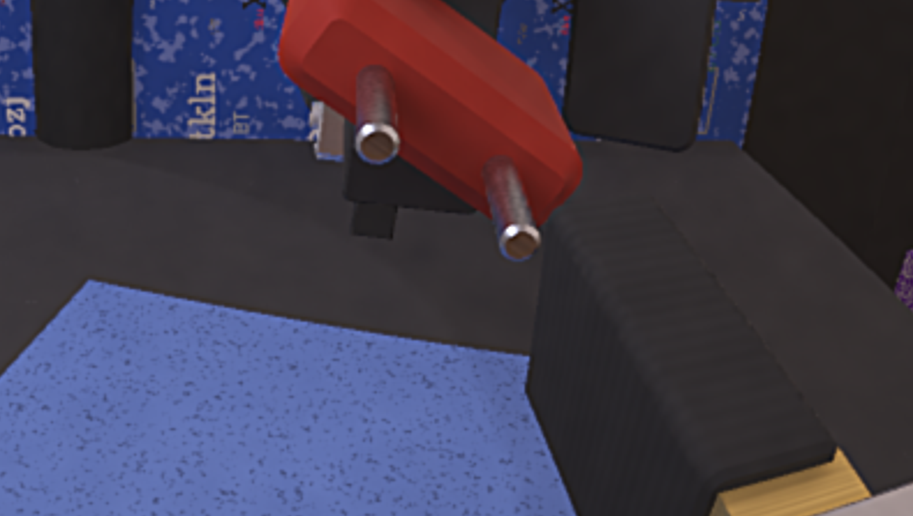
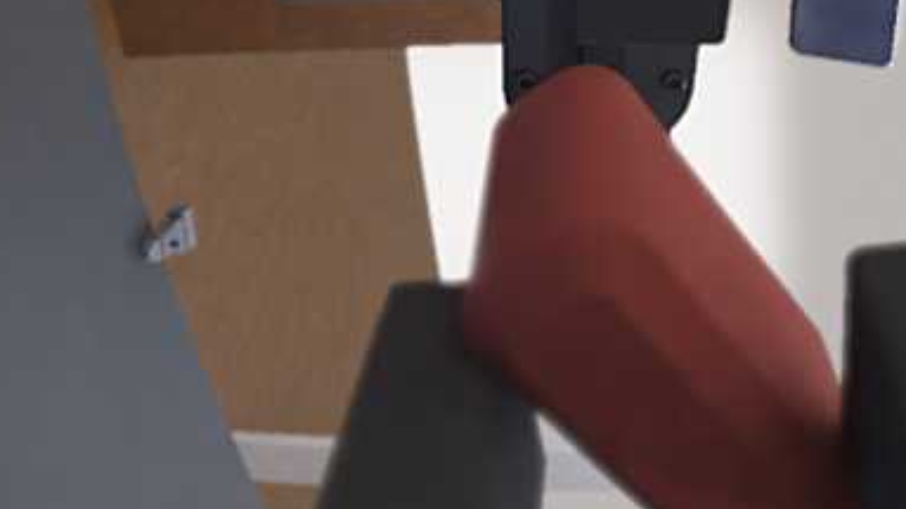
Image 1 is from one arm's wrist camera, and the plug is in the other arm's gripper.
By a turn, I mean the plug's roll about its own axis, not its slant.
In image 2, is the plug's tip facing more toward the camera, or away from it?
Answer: Away
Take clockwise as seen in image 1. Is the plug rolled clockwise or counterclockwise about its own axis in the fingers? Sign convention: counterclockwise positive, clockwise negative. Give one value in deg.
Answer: -30
